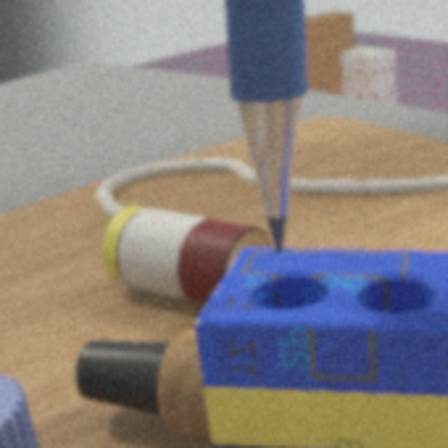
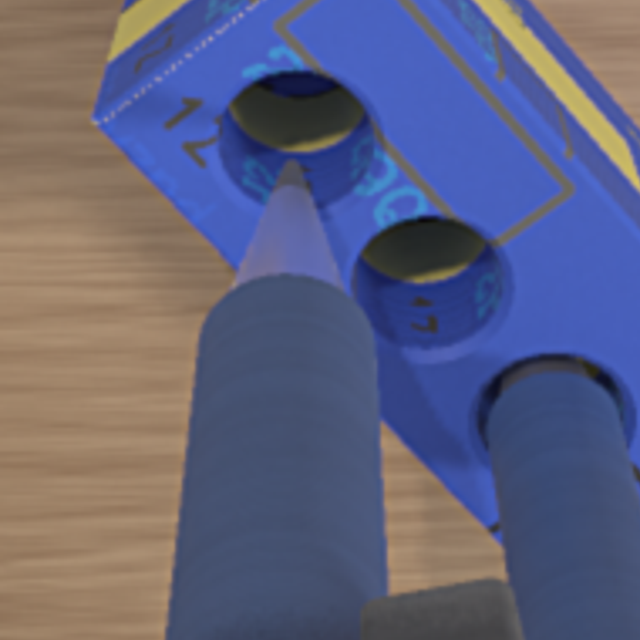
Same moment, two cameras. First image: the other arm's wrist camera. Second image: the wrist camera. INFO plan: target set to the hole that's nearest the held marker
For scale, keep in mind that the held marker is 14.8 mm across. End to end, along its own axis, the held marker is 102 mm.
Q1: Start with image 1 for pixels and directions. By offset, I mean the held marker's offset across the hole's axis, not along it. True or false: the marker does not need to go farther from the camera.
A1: True
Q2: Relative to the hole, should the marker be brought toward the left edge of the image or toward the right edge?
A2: It should be brought toward the right edge.
